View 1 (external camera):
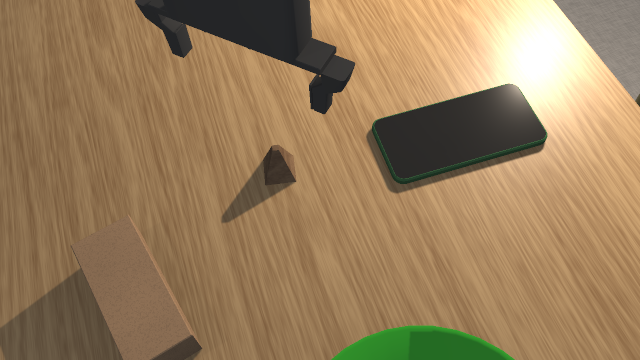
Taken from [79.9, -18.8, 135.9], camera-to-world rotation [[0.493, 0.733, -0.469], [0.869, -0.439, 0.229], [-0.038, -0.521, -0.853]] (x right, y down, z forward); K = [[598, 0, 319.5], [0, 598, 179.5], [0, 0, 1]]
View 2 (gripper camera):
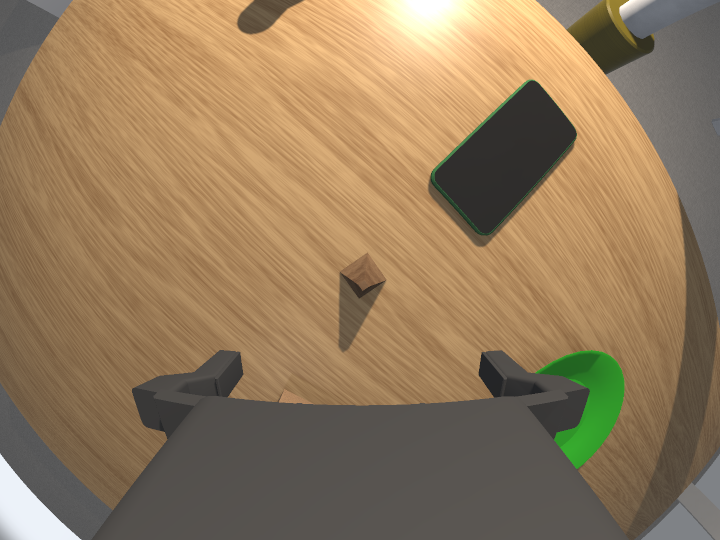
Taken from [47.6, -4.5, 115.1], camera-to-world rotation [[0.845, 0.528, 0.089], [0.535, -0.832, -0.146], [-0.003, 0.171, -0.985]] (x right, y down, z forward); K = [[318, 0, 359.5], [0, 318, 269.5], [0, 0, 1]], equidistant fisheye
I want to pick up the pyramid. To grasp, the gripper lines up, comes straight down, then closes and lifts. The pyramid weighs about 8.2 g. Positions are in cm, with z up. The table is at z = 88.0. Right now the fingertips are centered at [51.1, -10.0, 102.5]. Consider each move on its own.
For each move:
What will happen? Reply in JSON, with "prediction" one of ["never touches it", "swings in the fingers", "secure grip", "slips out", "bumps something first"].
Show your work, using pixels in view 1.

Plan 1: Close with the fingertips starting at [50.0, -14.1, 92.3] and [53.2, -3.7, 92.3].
Open fingertips: [217, 164] and [339, 140]
Their height above the table: 4.3 cm
Way in: clear.
Between the pads: nothing. They close 0.6 cm short of it.
Answer: {"prediction": "never touches it"}

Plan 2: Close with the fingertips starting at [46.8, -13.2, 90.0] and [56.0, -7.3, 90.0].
Open fingertips: [217, 149] and [320, 195]
Their height above the table: 2.0 cm
Way in: clear.
The fingers overlap it by 0.3 cm from their tips.
They meet a corner or a slope.
That's too steep for friction to hold.
Answer: {"prediction": "slips out"}
